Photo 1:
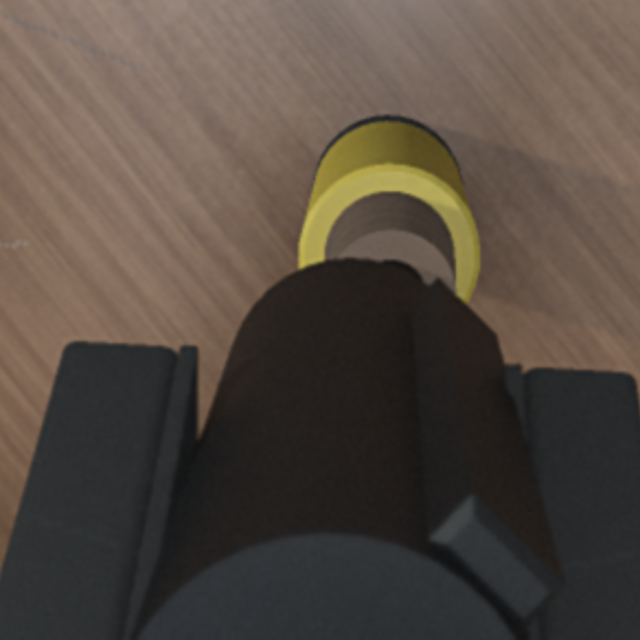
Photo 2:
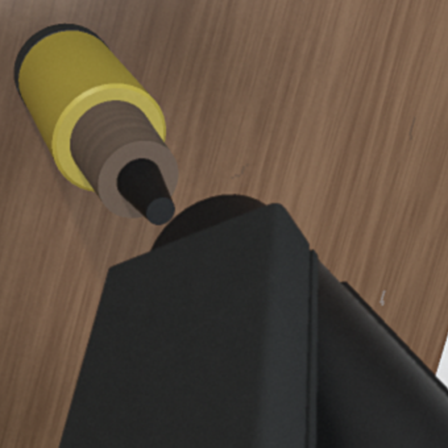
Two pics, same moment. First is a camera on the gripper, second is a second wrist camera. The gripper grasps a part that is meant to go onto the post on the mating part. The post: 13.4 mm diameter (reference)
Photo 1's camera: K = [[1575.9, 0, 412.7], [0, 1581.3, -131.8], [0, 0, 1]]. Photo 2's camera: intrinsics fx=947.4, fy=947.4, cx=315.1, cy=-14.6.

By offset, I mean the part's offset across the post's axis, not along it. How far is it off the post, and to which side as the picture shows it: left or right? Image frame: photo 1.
3.1 mm to the left
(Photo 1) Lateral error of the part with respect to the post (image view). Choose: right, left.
Left
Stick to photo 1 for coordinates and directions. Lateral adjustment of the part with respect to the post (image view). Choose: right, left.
Right
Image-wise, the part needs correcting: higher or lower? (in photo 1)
Lower
